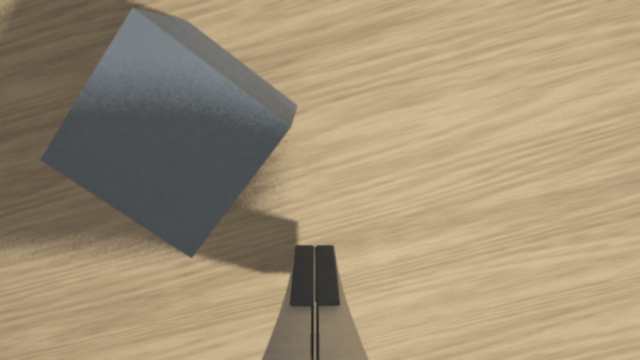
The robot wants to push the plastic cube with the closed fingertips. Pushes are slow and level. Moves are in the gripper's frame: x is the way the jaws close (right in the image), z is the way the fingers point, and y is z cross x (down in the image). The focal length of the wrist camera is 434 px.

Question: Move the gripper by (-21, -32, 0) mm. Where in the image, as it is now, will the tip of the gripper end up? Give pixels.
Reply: (233, 161)

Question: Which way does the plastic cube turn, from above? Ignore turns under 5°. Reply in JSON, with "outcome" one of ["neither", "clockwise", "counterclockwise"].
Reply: {"outcome": "neither"}

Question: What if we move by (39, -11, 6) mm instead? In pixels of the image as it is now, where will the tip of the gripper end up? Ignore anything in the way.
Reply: (450, 226)
